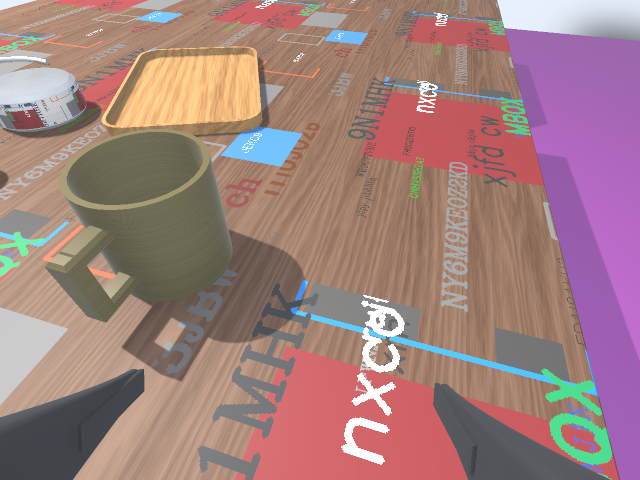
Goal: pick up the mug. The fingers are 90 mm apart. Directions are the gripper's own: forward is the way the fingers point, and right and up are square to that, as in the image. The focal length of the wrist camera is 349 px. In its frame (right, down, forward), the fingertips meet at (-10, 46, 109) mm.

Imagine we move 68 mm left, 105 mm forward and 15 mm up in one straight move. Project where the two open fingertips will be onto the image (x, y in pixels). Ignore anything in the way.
(123, 264) and (270, 271)

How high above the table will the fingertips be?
18 mm

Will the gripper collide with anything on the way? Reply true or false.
true

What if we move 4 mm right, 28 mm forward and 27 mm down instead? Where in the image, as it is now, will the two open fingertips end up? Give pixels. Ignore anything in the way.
(190, 409) and (416, 421)
